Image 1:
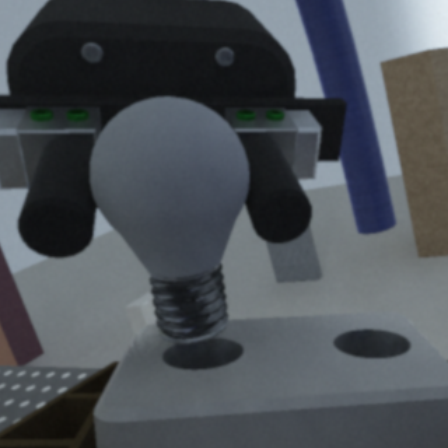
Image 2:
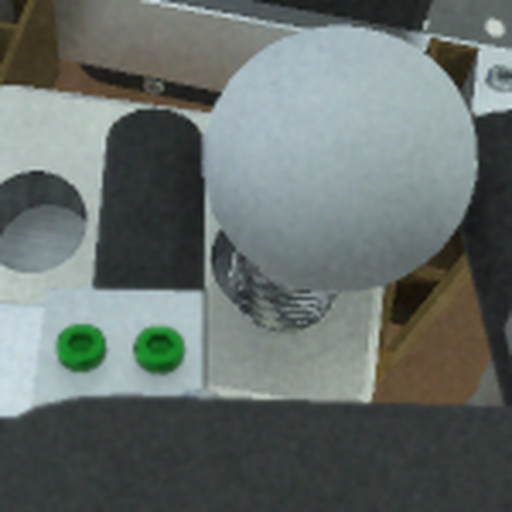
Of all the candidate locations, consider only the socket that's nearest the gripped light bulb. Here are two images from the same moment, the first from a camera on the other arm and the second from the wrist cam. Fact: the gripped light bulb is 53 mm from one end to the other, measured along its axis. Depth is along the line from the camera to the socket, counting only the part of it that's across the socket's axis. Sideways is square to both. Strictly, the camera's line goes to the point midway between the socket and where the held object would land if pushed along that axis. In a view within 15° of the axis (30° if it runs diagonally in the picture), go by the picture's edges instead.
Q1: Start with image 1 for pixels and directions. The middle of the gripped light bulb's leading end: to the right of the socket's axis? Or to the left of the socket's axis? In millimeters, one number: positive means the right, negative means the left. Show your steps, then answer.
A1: Leading end at [194, 326], socket at [203, 352]
Gap along the axis ≈ 4.5 mm
Pushed straight in, it lands at [194, 344]
Its miss has a component of 8.2 px to the left
Scale that way ≈ 4.35 px/mm
Offset = 8.2 / 4.35 = 1.9 mm
Final answer: -1.9
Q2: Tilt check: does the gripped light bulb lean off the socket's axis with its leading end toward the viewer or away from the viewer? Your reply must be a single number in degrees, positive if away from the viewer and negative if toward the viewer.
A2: 10
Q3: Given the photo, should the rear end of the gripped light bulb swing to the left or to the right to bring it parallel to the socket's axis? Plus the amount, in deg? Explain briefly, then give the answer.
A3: Leading end at [194, 326]
50 mm back along its center line: [163, 113]
If it were straight, that would be at [183, 111]
The difference has a component of 19.0 px to the left
At about 4.84 px/mm, that's 19.0 / 4.84 = 3.9 mm
Its rear end leans asin(3.9 / 50) = 4° that way, so its leading end points to the right
Final answer: right, 4°
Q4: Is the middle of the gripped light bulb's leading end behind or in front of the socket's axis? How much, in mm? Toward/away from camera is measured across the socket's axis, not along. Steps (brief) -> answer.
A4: Image 1: leading end at [194, 326], socket at [203, 352]
Image 2: leading end at [280, 285], socket at [267, 259]
Let g be the gap along the axis, d the offset away from image 1's camera, and s the offset to the right in image 1
s ≈ -1.9 mm
In image 1 it looks 6.3 mm out along the axis: 0.92 g + 0.38 d = 6.3
In image 2 it looks -3.4 mm out along the axis: 0.31 g - 0.93 d - 0.21 s = -3.4
Solving: g = 4.5 mm, d = 5.6 mm
Final answer: behind, 5.6 mm
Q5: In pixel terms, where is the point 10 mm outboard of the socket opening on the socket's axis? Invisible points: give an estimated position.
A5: [201, 311]
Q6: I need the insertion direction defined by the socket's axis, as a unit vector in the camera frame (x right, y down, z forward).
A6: [0.01, 0.98, 0.19]
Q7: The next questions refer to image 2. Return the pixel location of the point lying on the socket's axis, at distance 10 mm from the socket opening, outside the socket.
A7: [272, 240]
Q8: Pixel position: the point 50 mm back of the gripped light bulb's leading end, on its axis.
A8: [362, 97]
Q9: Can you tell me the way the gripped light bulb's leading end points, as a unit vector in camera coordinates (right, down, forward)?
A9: [-0.02, 0.50, 0.87]
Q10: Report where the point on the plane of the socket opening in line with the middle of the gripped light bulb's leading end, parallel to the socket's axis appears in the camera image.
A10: [277, 293]
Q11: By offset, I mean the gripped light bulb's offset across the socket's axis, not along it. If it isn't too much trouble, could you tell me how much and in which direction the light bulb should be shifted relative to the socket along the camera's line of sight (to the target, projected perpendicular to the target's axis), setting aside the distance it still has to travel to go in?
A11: 5.0 mm away from the camera
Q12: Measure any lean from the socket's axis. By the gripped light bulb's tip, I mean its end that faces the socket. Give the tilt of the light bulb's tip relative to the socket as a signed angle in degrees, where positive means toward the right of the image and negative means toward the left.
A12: -2°
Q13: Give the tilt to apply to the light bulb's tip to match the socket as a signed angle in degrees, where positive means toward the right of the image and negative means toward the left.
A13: +2°
